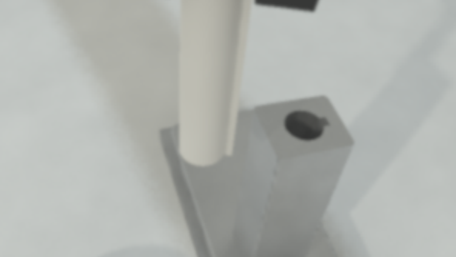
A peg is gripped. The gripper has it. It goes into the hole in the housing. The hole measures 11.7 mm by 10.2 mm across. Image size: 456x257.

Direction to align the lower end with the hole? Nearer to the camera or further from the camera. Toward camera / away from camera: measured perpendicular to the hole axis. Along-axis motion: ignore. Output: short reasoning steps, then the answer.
Lower end at (202, 147), hole at (304, 125)
Gap along the axis ≈ 6.0 mm
Pushed straight in, it lands at (201, 164)
Its miss has a component of 58.3 px nearer to the camera
Scale that way ≈ 3.2 px/mm
Offset = 58.3 / 3.2 = 18.2 mm
Final answer: Further
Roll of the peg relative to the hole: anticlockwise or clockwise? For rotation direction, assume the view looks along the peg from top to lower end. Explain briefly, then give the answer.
Across its lower end, its midline runs from (175, 145) to (228, 150)
Matched to the hole, that would run from (176, 153) to (227, 143)
So it's rolled about 22° clockwise
Final answer: Clockwise
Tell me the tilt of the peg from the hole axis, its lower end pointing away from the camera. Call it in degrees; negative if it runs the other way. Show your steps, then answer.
Lower end at (202, 147)
30 mm back along its center line: (208, 36)
If it were straight, that would be at (208, 36)
The difference has a component of 0.0 px further from the camera
At about 3.55 px/mm, that's 0.0 / 3.55 = 0.0 mm
Its top leans asin(0.0 / 30) = 0° that way
Final answer: 0
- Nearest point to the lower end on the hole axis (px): (308, 108)
